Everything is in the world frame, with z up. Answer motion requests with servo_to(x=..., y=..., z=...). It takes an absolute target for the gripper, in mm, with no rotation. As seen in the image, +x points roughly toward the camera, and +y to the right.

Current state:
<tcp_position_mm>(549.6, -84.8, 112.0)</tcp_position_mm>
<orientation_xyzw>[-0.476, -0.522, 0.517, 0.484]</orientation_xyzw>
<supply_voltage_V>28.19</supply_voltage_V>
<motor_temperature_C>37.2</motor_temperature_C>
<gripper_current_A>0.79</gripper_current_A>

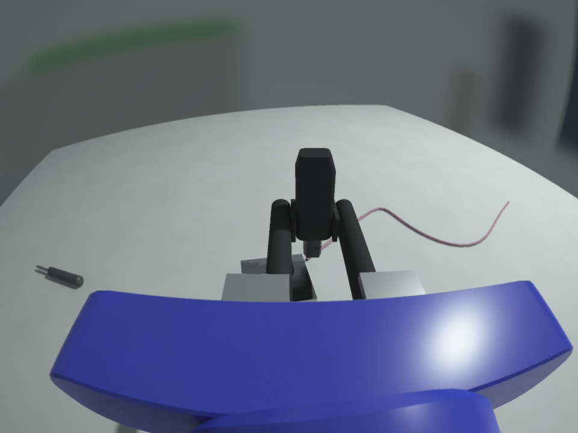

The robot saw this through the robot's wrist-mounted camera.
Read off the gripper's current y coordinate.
-84.8 mm

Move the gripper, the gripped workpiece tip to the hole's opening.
servo_to(x=555.4, y=-96.8, z=105.6)
